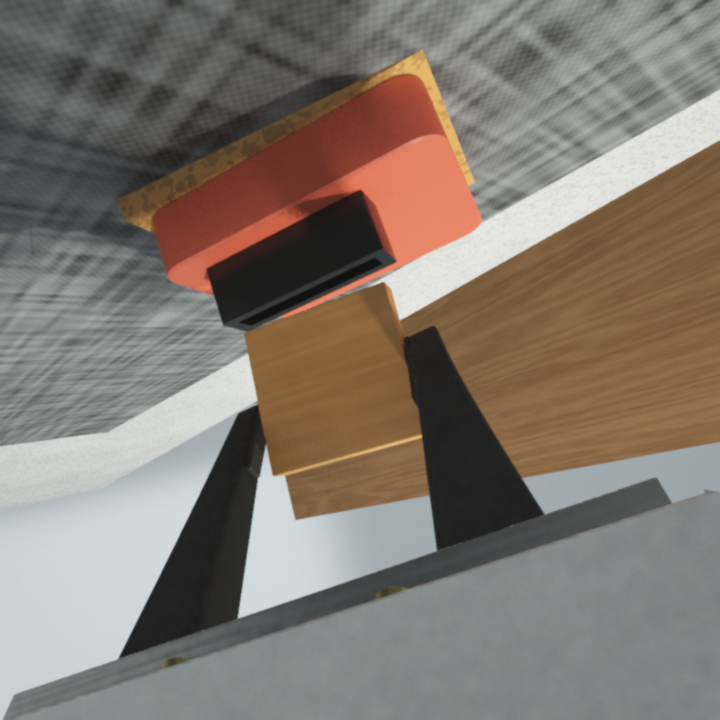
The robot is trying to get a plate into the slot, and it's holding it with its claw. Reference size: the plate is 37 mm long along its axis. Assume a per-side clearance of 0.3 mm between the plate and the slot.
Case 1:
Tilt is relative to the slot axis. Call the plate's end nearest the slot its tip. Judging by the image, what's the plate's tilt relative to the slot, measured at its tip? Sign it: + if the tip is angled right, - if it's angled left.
5°
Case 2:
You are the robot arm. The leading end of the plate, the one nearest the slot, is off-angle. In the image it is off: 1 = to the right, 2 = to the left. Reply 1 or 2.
1
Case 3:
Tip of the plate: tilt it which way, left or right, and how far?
5° to the left
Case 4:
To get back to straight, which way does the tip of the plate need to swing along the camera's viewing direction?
Toward the camera
